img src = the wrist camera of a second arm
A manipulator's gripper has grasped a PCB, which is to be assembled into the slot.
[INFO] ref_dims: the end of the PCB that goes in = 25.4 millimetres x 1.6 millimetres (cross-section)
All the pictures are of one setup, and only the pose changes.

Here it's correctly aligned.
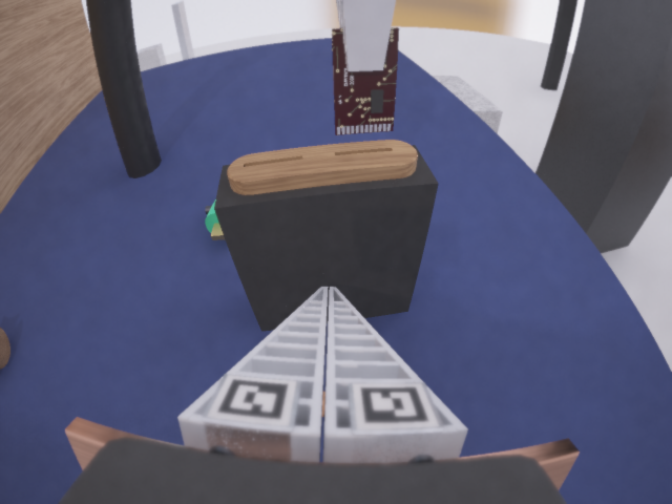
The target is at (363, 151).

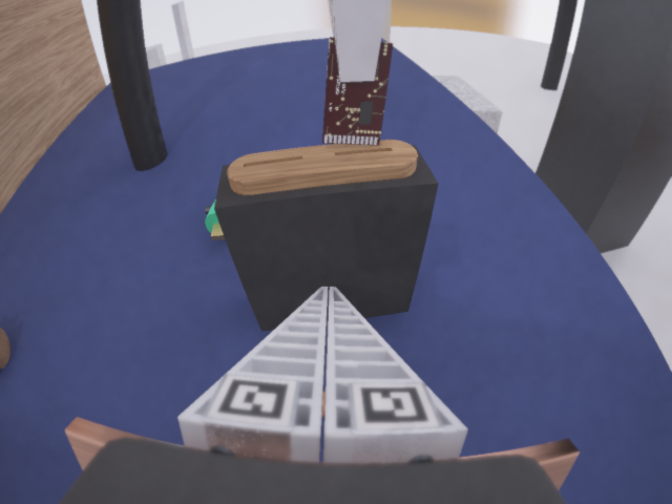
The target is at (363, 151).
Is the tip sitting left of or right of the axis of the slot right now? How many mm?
5.8 mm left
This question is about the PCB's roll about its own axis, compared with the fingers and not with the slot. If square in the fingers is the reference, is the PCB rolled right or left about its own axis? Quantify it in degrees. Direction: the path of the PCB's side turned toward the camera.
1° left
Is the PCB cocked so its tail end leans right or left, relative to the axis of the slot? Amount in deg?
5° right

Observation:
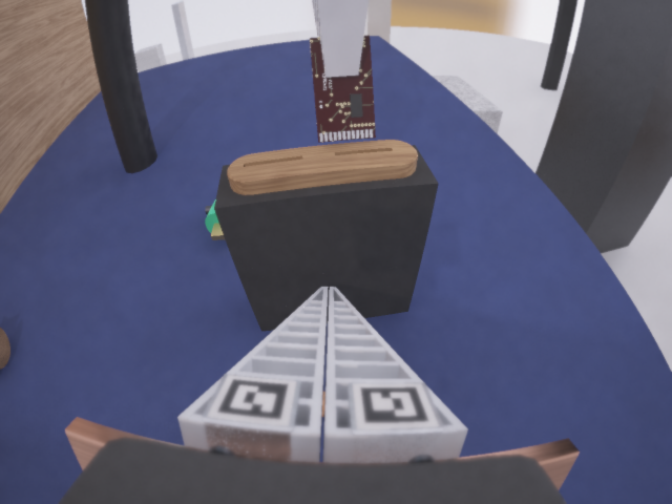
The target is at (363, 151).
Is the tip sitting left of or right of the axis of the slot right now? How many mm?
7.5 mm left
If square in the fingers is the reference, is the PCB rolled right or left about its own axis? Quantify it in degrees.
0°
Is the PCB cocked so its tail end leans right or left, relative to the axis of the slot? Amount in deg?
4° left

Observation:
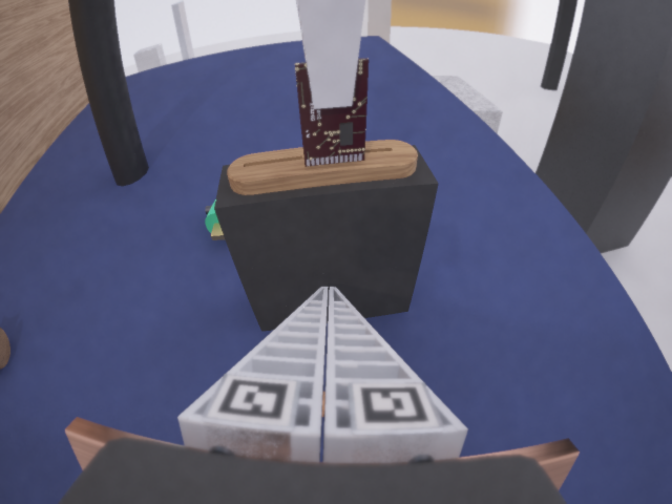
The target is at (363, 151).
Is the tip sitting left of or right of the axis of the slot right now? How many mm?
12.7 mm left
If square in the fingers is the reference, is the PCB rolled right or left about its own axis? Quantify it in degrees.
0°
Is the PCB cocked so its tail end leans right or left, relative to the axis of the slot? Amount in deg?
1° right
